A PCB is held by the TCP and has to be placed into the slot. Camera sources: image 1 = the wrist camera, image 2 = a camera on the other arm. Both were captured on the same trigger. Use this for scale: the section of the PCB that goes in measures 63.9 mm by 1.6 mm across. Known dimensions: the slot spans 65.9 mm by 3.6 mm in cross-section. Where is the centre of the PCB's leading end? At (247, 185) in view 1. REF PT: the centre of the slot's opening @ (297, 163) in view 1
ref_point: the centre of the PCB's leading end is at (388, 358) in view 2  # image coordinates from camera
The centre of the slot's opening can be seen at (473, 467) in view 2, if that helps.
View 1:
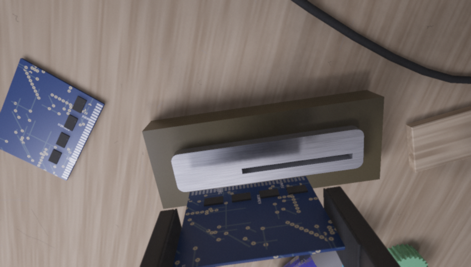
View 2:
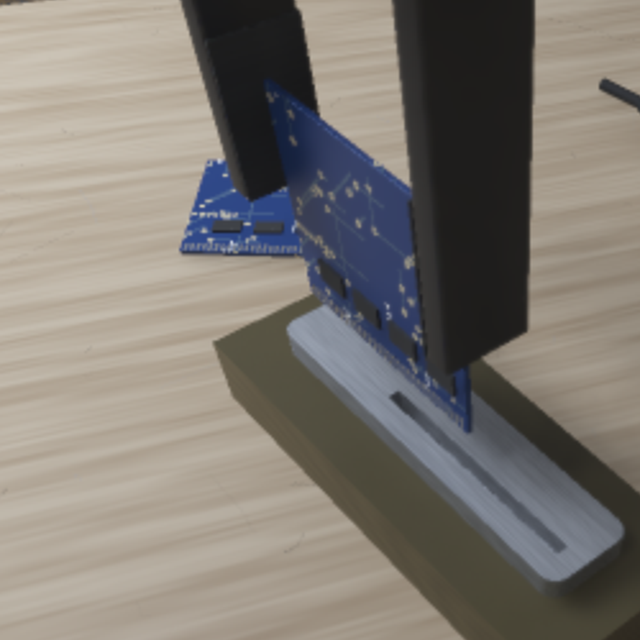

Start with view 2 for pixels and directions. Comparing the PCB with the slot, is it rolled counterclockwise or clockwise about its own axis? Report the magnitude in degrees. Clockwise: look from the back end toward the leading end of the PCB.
0°

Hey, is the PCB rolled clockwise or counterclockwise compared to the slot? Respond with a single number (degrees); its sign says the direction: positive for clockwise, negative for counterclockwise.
0

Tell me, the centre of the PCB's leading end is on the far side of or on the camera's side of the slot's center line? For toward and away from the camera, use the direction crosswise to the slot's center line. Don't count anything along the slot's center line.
Far side

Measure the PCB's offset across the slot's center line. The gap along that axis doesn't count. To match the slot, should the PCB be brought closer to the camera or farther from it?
Closer

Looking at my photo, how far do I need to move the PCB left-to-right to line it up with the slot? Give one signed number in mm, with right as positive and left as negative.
+17.9 mm
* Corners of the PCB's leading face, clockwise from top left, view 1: (191, 191), (303, 176), (303, 178), (192, 194)
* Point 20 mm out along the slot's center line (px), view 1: (306, 180)
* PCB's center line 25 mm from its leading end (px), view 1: (251, 213)
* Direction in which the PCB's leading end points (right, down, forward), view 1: [-0.03, -0.34, 0.94]
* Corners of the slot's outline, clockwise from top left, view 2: (387, 396), (399, 390), (568, 546), (556, 554)
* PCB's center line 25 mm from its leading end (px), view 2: (374, 270)
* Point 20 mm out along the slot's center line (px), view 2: (470, 408)
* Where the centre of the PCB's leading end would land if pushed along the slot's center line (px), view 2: (394, 400)
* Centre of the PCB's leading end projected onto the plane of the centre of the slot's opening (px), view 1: (245, 172)
